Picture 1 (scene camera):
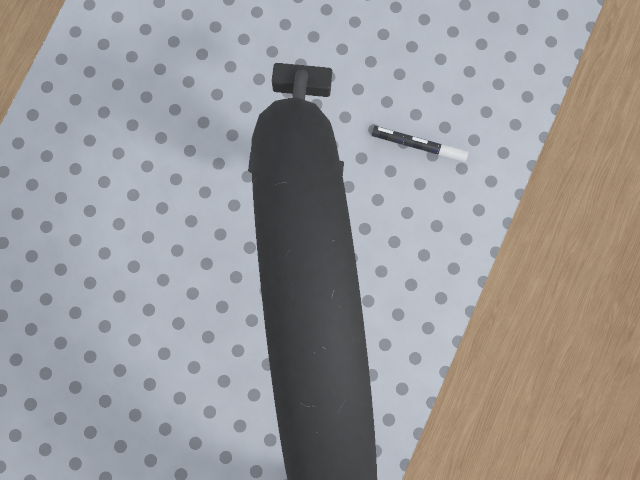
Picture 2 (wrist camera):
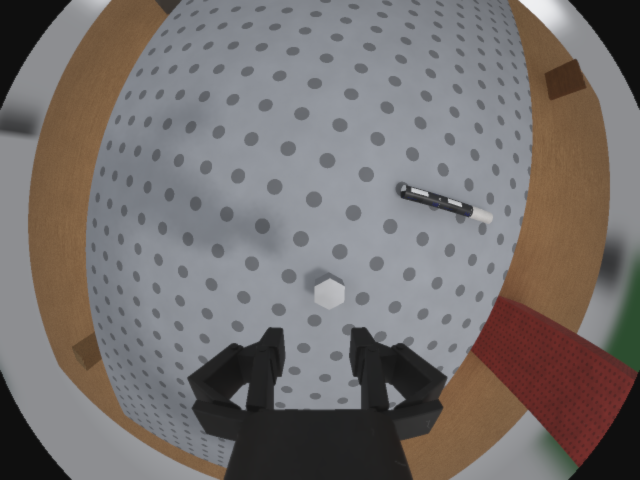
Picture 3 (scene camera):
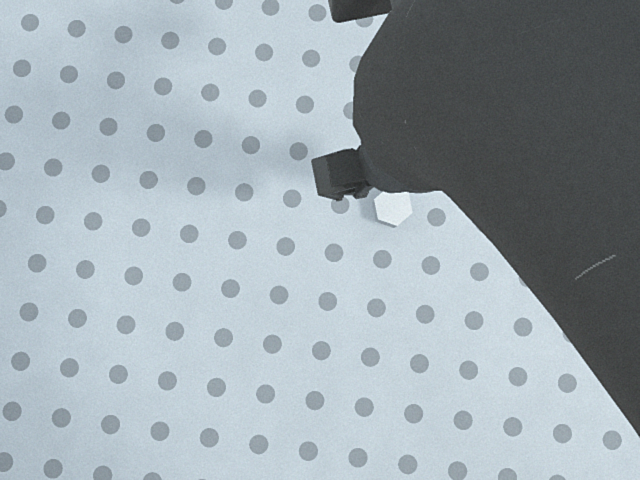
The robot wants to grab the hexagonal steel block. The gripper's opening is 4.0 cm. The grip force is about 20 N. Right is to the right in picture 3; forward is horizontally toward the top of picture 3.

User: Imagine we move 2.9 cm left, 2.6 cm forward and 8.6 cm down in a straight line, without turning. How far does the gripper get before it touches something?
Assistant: All the way
